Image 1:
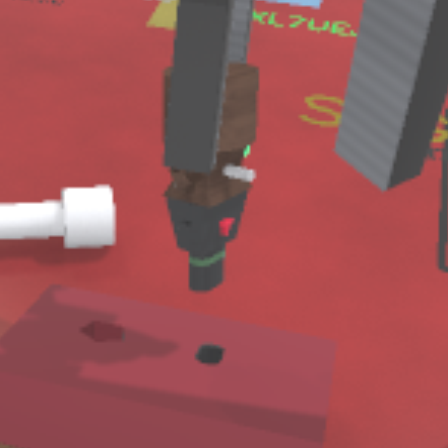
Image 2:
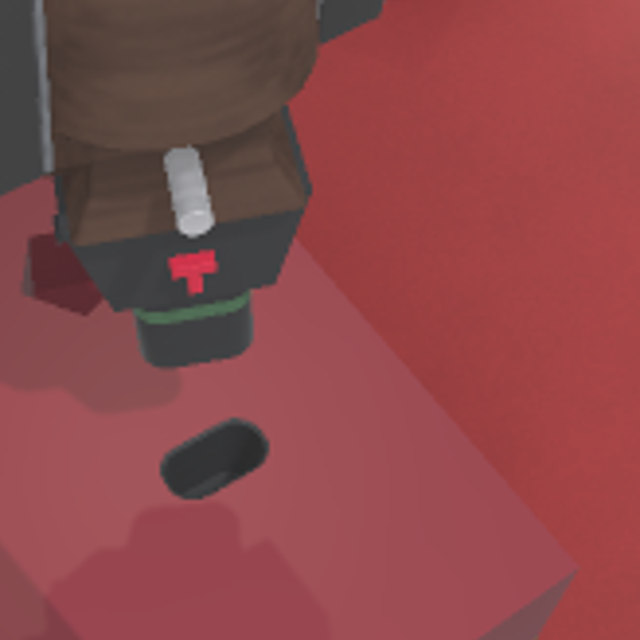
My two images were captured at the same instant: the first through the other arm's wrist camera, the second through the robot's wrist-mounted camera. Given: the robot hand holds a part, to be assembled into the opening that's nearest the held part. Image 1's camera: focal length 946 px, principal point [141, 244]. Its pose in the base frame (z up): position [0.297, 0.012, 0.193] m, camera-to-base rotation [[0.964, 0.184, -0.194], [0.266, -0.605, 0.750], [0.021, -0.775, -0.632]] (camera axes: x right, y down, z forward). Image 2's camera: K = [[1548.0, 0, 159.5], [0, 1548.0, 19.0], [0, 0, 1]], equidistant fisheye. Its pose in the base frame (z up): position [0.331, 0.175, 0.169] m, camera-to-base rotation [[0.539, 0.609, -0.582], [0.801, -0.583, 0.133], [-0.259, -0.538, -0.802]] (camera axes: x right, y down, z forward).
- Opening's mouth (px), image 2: [214, 458]
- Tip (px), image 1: [206, 284]
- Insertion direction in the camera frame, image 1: [-0.11, 0.93, 0.35]
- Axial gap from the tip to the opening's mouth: 18.3 mm
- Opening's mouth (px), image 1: [210, 353]
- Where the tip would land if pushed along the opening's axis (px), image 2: [189, 439]

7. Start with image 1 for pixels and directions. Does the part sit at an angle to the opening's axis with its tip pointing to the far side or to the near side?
Far side
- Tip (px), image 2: [196, 341]
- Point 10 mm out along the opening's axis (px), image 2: [220, 408]
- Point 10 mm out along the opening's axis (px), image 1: [215, 317]
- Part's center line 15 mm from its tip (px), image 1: [207, 226]

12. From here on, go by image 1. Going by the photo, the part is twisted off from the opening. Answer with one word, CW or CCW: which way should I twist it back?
CCW

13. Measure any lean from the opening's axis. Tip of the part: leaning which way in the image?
Right
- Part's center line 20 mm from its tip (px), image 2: [180, 195]
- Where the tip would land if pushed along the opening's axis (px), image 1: [196, 352]

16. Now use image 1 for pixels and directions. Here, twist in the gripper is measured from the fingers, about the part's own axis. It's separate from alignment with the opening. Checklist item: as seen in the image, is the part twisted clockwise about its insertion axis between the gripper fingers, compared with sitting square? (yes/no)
Yes

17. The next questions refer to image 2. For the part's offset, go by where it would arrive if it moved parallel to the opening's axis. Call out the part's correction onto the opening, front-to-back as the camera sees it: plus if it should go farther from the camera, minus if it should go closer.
-2.0 mm

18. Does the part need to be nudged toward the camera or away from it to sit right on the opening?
Toward it
